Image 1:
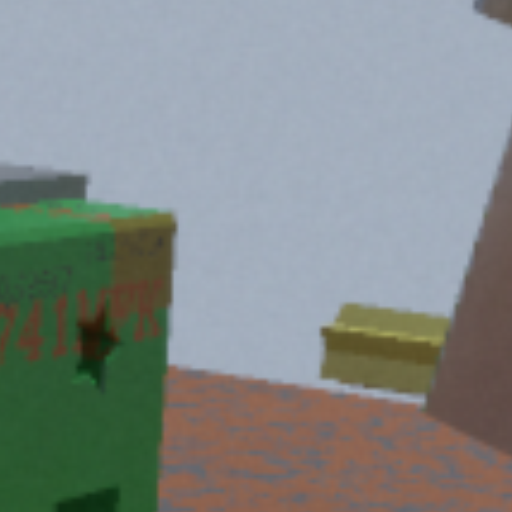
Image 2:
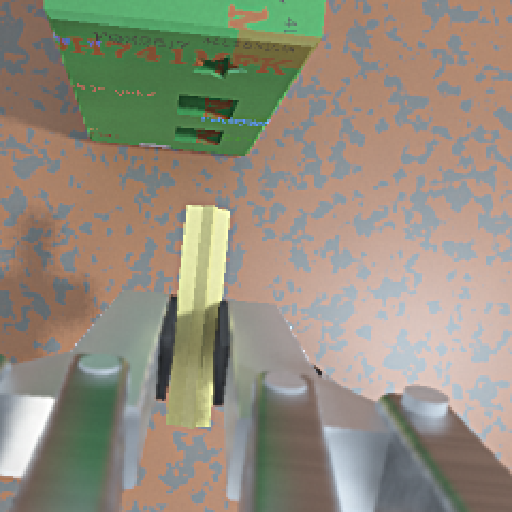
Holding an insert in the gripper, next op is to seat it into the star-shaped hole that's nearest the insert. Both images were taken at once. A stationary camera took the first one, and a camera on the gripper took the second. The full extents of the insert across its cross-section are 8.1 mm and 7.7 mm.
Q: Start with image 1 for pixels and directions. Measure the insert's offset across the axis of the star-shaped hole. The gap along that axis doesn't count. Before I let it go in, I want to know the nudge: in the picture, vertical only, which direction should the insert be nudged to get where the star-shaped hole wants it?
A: Down
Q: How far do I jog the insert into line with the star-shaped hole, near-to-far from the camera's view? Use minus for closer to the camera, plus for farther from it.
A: +0.8 mm
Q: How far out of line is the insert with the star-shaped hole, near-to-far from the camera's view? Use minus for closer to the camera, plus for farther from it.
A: -0.8 mm
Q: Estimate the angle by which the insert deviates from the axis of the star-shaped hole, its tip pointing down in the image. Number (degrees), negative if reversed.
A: 0
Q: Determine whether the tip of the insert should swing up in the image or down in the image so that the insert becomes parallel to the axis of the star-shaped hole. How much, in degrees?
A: 0 degrees
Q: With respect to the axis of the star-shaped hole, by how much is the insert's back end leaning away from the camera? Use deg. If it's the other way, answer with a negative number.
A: -1
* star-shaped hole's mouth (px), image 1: [97, 348]
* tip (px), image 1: [335, 345]
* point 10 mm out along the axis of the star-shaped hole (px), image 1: [183, 362]
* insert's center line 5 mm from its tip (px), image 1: [382, 352]
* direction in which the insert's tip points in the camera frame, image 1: [-0.85, -0.07, 0.52]
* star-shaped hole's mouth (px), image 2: [217, 67]
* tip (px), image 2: [206, 209]
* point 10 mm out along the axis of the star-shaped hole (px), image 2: [212, 122]
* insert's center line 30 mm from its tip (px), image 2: [190, 377]
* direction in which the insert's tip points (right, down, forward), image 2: [0.09, -1.00, -0.01]
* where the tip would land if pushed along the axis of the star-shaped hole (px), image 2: [219, 58]
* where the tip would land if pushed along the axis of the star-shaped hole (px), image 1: [100, 309]
